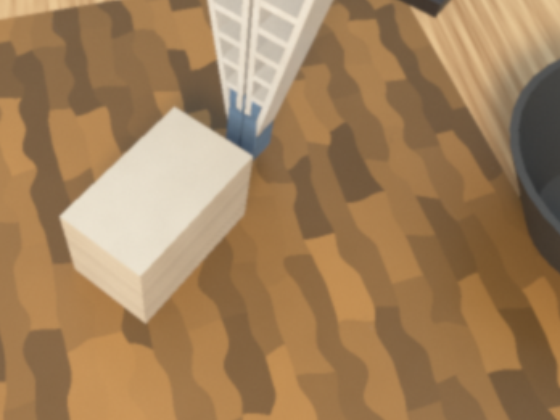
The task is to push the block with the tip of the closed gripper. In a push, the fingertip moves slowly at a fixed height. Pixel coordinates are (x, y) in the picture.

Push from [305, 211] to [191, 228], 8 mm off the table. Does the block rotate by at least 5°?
Yes.
